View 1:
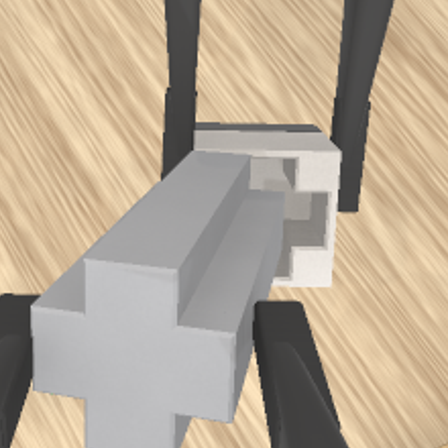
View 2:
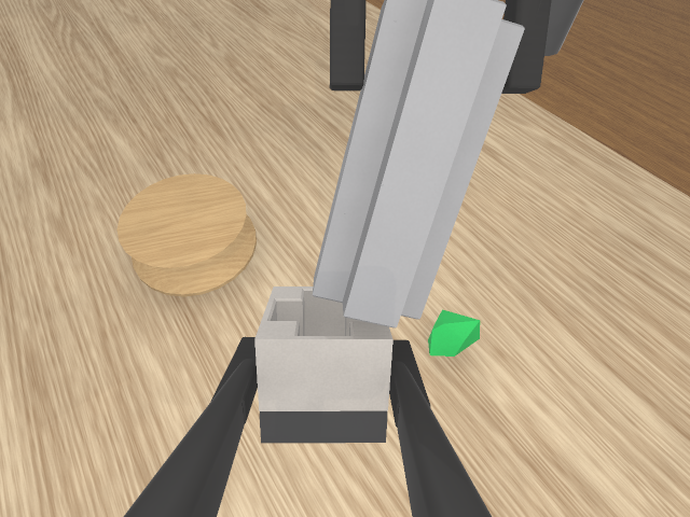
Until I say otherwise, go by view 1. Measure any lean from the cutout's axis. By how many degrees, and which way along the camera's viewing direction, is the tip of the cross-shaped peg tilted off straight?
4° away from the camera
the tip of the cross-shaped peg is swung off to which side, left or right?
right
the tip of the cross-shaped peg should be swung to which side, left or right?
left
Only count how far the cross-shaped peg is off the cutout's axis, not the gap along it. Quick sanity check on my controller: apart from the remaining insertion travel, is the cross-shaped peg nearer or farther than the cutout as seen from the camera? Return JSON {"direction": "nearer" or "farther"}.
{"direction": "nearer"}
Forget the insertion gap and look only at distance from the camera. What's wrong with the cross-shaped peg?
Too close to the camera.
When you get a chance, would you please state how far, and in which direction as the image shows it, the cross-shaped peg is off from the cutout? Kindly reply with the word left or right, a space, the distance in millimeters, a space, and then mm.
left 12.0 mm
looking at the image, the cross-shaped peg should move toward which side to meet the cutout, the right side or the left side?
the right side
